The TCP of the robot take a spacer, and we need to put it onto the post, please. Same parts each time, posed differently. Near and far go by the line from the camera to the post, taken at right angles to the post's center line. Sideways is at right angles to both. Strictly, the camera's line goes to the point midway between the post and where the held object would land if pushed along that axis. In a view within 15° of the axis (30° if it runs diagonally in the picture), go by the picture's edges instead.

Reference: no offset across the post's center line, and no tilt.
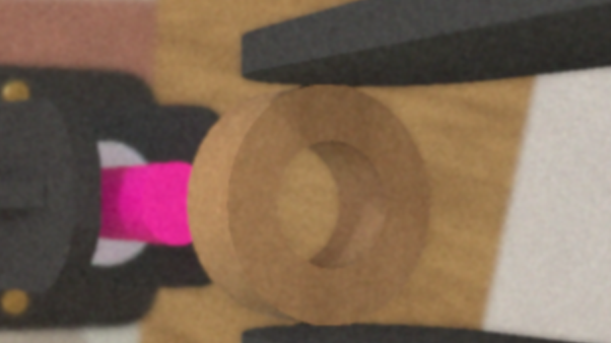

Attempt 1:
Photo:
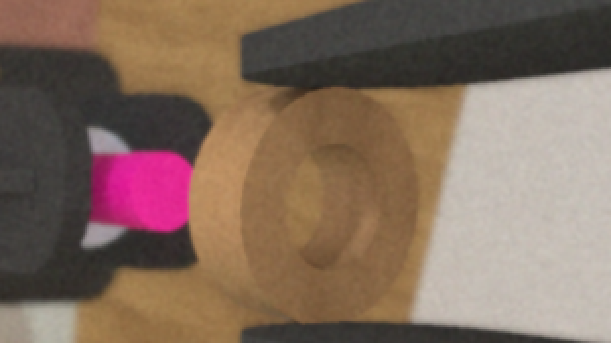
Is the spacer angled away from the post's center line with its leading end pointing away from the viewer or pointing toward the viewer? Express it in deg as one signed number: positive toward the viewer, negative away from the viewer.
6
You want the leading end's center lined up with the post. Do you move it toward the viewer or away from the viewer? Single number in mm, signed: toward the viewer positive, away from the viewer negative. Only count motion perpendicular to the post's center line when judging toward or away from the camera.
-4
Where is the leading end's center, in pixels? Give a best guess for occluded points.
x=277, y=199
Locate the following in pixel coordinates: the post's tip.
x=165, y=191

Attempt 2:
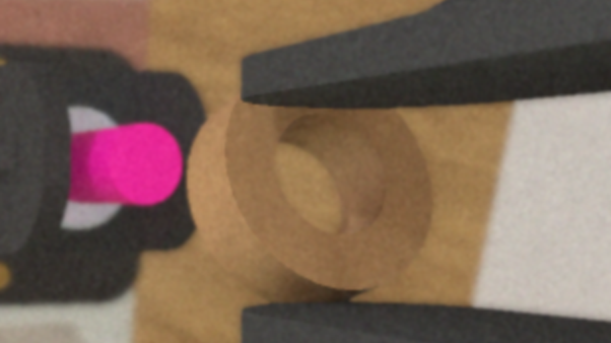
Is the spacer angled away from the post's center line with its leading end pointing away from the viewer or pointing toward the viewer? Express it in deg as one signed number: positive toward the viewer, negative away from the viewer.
1
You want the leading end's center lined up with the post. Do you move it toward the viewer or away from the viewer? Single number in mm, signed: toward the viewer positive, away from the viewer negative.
2
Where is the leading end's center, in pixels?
x=288, y=199
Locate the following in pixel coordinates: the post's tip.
x=146, y=163

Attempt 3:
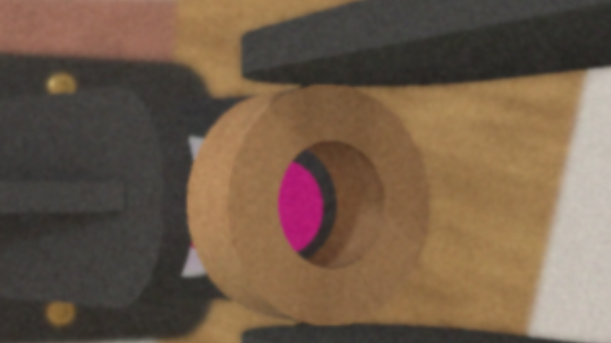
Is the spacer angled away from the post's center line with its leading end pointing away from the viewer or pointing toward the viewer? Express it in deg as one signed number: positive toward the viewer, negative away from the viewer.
0
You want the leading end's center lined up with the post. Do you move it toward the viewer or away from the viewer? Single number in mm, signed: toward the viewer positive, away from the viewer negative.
-1
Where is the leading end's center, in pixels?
x=286, y=204
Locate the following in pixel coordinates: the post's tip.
x=282, y=207

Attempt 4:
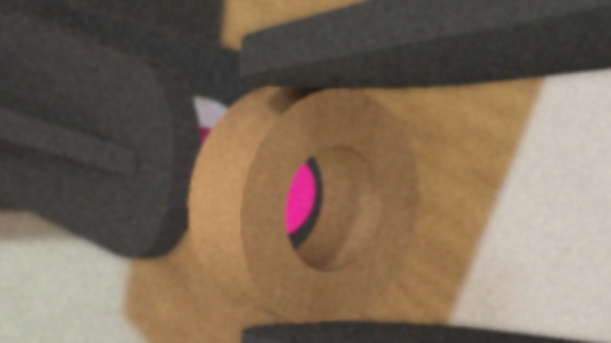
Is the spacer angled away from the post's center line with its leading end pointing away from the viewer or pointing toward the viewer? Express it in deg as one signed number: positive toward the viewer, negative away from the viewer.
7
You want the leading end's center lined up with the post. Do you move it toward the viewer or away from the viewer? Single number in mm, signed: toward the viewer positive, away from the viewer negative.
-9
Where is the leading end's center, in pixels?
x=278, y=197
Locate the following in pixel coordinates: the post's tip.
x=278, y=195

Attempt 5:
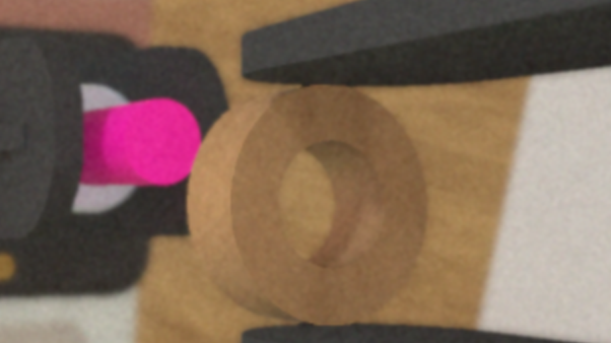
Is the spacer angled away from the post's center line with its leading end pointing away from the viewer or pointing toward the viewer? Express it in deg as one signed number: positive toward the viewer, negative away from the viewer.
2
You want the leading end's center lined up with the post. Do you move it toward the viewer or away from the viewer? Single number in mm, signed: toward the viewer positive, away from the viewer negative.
4
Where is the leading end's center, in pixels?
x=284, y=205
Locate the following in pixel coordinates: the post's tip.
x=162, y=141

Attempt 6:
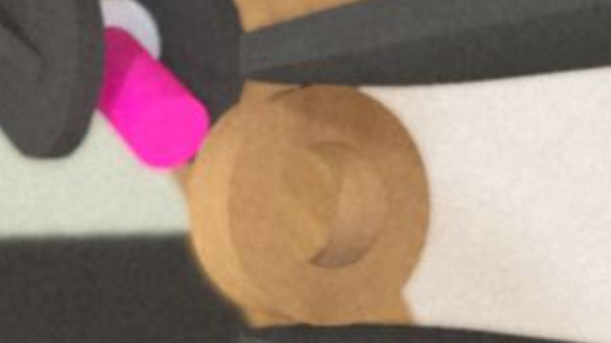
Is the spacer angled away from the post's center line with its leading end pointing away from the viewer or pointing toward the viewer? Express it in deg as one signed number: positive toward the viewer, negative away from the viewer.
-22
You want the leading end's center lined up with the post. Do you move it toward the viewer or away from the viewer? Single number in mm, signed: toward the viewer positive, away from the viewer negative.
-1
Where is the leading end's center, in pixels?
x=286, y=204
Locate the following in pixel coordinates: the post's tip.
x=170, y=133
